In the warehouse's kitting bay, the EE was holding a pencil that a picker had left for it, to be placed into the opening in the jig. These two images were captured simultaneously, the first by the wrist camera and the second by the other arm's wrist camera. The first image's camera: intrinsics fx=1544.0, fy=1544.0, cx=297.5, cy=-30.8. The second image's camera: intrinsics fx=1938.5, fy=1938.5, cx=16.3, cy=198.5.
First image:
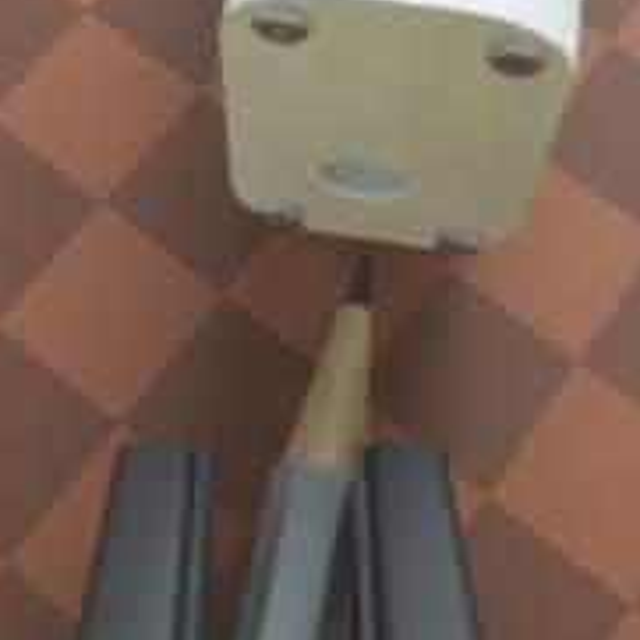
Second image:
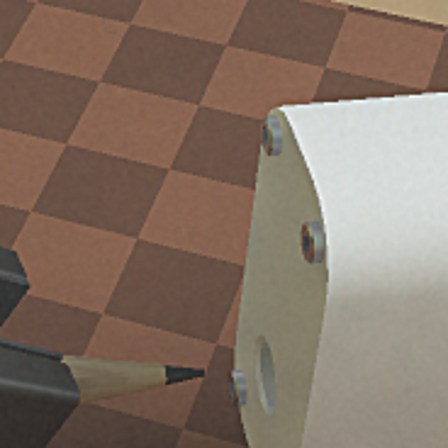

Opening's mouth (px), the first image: (363, 182)
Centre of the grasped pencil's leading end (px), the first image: (366, 257)
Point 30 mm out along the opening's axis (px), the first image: (320, 483)
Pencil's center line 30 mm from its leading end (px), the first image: (301, 578)
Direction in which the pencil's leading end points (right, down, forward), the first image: [0.21, -0.86, 0.47]
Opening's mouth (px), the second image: (265, 374)
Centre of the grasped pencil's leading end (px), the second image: (204, 372)
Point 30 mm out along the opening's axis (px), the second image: (42, 397)
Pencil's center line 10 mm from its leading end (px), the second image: (128, 377)
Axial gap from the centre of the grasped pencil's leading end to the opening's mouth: 0.88 cm
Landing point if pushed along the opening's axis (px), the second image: (270, 366)
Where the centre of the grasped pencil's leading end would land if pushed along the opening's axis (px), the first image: (378, 172)
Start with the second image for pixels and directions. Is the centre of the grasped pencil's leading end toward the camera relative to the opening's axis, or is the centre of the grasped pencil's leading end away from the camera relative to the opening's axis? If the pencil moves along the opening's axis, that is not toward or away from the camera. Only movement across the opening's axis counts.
Toward
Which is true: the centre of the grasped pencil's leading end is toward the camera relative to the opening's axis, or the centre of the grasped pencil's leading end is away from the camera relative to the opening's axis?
Toward
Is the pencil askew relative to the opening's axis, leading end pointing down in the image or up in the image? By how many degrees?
Down, 2°
